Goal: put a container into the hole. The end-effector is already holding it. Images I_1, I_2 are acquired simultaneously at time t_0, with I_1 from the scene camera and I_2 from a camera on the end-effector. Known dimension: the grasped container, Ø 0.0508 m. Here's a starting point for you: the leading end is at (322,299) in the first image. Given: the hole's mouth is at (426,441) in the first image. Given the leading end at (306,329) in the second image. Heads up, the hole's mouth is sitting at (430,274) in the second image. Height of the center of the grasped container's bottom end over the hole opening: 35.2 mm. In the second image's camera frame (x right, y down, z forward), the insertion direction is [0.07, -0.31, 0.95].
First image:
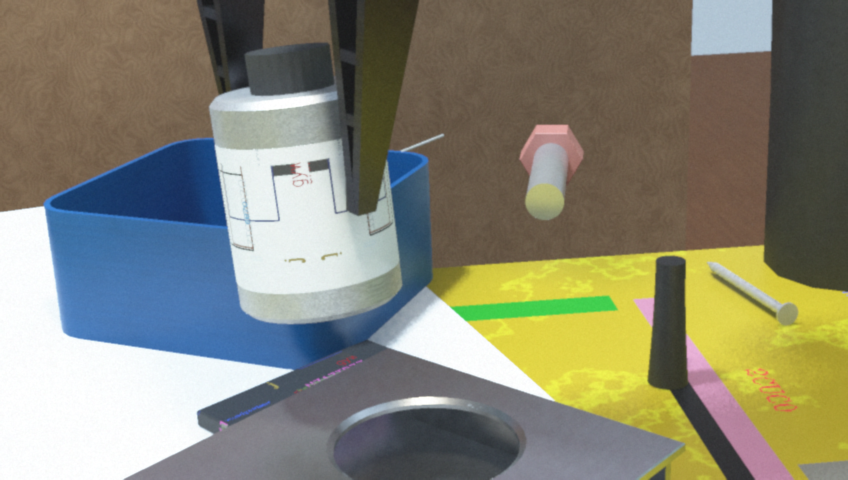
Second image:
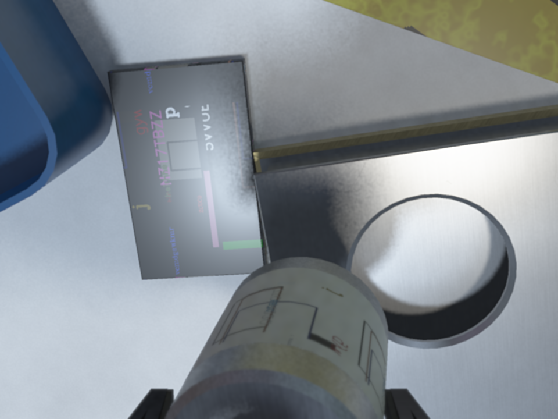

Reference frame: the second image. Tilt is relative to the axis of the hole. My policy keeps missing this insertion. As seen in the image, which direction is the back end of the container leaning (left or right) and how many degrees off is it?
Left, 6 degrees
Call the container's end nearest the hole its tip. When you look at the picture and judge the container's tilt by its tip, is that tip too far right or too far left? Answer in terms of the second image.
The tip is too far right.
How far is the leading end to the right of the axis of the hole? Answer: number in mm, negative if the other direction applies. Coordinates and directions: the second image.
-43.2
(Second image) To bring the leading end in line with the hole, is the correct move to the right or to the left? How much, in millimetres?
Right, 43.2 mm
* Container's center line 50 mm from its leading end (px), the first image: (300,142)
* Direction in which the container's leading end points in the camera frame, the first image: [0.11, 0.96, 0.25]
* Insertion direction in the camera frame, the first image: [0.04, 0.94, 0.33]
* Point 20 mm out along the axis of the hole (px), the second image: (439,298)
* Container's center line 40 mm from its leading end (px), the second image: (284,404)
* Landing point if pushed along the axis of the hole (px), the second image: (309,283)
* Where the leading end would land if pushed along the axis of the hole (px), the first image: (329,400)
